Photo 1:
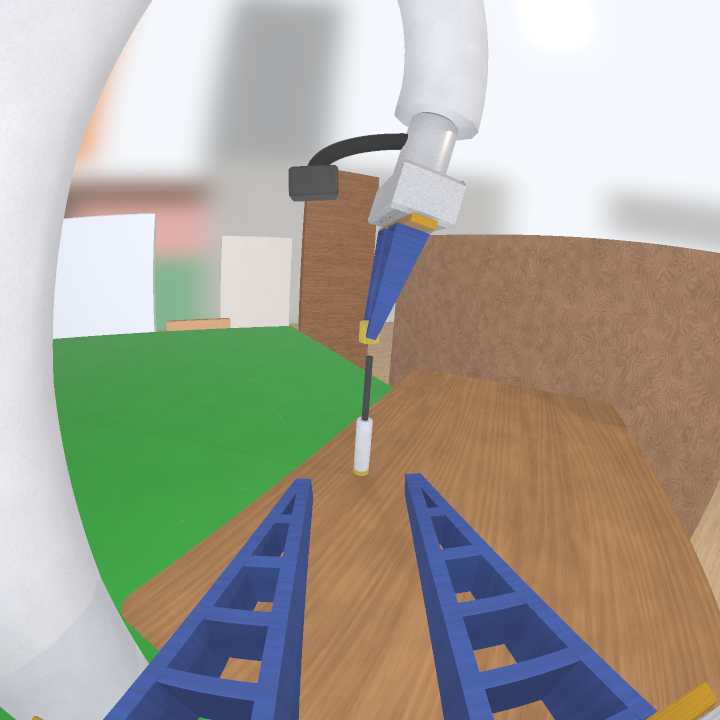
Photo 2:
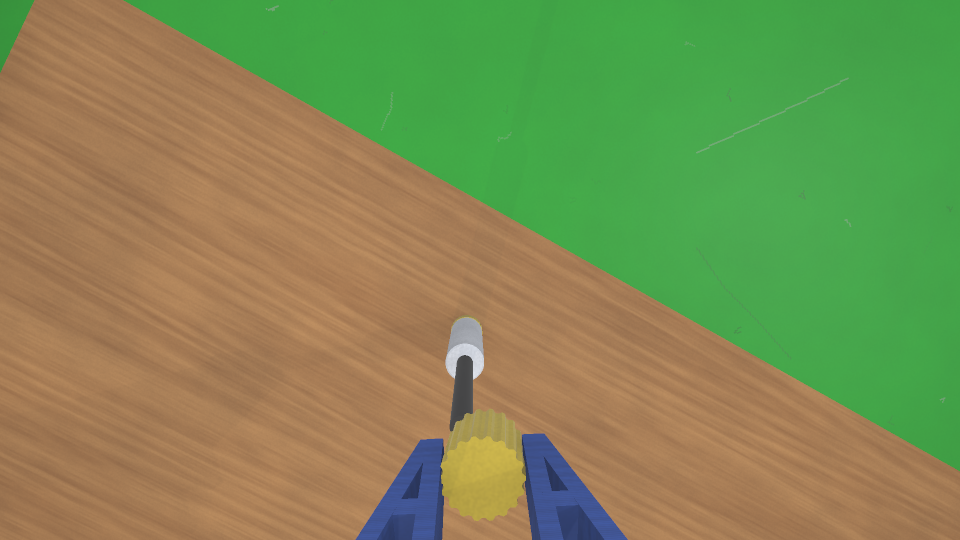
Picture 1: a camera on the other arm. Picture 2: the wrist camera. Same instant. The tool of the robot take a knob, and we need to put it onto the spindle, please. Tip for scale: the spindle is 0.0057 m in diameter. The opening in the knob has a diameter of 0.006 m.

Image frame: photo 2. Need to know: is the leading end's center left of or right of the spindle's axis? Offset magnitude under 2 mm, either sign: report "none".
right

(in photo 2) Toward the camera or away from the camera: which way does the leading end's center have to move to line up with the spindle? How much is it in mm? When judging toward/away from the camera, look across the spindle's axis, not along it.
0.5 mm away

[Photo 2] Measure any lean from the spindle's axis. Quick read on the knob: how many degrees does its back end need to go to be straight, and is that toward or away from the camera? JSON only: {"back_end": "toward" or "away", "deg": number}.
{"back_end": "away", "deg": 2}
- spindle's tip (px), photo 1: (369, 356)
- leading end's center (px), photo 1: (369, 341)
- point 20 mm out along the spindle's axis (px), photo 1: (371, 332)
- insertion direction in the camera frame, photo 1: [-0.06, 0.96, 0.26]
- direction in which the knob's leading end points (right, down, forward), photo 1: [-0.03, 0.95, 0.32]
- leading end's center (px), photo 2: (485, 445)
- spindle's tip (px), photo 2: (461, 427)
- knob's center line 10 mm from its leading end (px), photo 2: (483, 465)
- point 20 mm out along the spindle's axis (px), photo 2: (458, 467)
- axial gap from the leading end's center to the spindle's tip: 11.1 mm
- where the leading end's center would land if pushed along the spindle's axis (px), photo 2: (484, 425)
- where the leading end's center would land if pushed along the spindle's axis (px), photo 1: (368, 354)

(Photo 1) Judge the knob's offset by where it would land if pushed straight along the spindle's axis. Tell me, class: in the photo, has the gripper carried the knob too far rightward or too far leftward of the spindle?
It has carried it too far leftward.

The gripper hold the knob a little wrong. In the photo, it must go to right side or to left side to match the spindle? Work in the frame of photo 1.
Right side
